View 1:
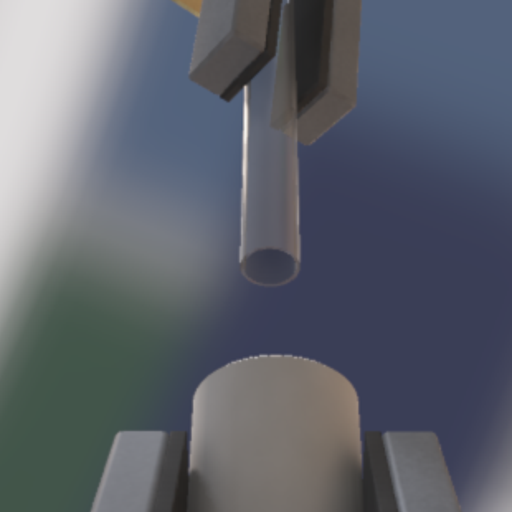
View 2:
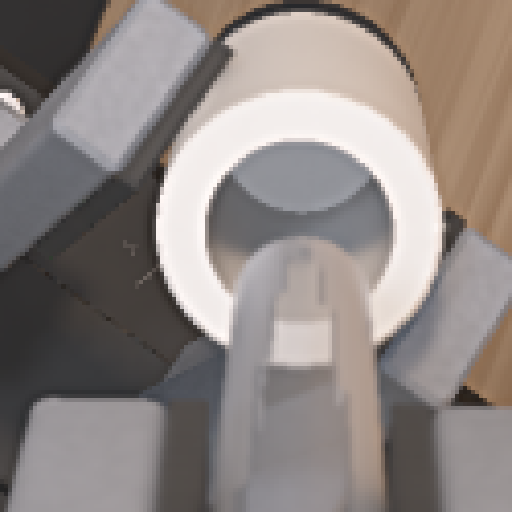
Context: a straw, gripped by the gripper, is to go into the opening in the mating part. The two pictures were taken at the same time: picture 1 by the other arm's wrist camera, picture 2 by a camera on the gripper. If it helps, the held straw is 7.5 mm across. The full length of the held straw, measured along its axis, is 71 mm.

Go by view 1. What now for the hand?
It's lined up and straight, so slide it straight in.
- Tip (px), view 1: [270, 266]
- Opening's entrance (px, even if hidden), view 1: [275, 403]
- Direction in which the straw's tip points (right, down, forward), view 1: [-0.01, 0.77, -0.64]
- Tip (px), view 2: [301, 302]
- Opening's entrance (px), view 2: [299, 232]
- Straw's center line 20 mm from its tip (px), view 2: [299, 416]
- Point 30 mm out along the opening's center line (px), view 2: [295, 373]
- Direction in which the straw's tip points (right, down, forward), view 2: [0.04, -0.21, 0.98]
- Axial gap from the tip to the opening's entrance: 21.5 mm
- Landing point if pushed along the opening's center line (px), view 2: [303, 209]
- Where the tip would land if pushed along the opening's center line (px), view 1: [269, 409]
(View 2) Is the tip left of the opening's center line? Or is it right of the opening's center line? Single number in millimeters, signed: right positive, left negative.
0.2
